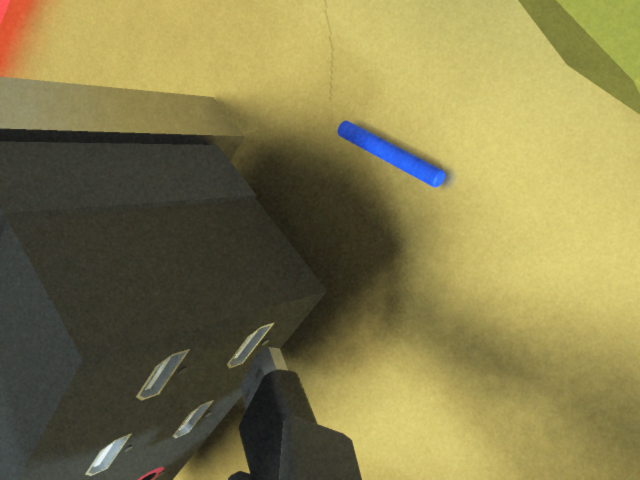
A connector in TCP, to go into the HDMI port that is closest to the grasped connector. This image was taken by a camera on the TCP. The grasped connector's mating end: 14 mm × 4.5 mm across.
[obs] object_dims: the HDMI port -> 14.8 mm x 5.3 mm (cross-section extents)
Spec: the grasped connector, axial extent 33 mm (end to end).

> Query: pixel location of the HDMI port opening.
[247, 346]
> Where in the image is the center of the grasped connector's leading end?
[257, 371]
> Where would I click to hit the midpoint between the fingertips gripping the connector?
[288, 454]
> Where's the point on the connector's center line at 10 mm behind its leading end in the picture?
[268, 405]
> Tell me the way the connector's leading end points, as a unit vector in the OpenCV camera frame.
[-0.31, -0.51, 0.80]
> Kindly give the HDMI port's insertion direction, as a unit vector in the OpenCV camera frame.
[-0.58, -0.72, 0.38]
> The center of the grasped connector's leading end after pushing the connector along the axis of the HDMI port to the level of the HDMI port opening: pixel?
[240, 344]
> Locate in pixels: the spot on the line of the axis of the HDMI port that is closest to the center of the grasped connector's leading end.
[265, 372]
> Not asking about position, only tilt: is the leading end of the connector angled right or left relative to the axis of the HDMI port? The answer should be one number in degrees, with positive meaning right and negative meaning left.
11.0
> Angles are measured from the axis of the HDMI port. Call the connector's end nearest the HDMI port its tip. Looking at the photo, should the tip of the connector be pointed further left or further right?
It should be pointed further left.
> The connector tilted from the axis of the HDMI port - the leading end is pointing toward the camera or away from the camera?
away
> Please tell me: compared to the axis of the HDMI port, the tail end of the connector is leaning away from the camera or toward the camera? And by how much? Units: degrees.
29.2° toward
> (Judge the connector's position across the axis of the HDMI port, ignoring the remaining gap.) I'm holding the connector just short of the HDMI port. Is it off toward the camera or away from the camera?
It's off toward the camera.
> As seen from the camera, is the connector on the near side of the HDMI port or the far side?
near
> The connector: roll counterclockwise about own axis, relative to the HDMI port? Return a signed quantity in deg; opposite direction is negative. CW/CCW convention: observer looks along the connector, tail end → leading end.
-0.2
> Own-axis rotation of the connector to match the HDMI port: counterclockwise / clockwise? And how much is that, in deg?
0.2° counterclockwise
